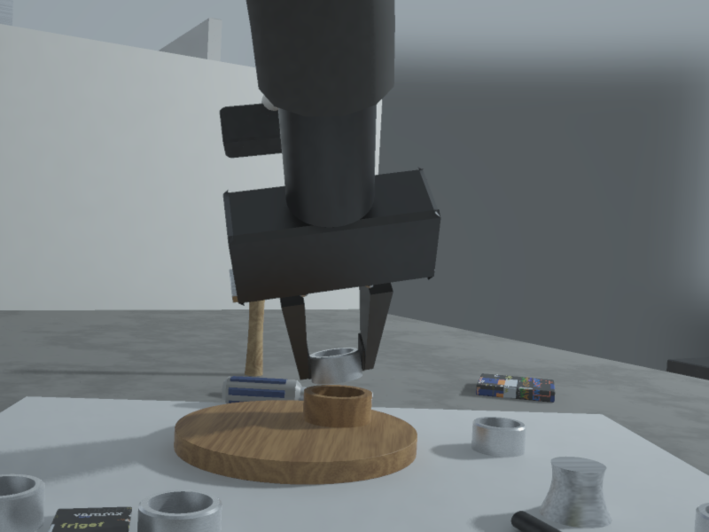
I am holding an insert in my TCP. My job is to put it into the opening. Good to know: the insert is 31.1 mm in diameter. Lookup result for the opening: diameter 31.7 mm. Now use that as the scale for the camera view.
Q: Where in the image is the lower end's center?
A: (337, 378)
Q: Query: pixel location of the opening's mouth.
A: (338, 391)
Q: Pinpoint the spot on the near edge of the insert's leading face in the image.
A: (336, 383)
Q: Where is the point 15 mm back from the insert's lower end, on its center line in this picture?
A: (333, 353)
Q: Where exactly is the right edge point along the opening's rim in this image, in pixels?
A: (364, 392)
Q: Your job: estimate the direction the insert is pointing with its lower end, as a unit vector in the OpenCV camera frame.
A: [0.13, 0.99, 0.06]
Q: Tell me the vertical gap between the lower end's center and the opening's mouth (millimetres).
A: 6.4 mm
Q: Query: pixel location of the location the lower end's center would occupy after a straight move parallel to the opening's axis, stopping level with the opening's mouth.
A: (336, 388)
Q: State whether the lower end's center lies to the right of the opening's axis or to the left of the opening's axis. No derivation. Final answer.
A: left
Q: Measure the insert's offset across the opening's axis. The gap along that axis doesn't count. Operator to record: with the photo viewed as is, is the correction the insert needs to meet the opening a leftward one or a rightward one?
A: Rightward
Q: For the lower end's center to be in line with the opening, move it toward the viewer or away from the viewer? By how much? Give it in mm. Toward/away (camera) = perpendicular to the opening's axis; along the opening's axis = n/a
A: Unclear from this view: somewhere between 17.0 mm toward and 5.0 mm toward. A closer look or another angle would help.
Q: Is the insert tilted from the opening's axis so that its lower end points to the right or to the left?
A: right
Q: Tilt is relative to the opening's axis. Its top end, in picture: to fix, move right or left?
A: right
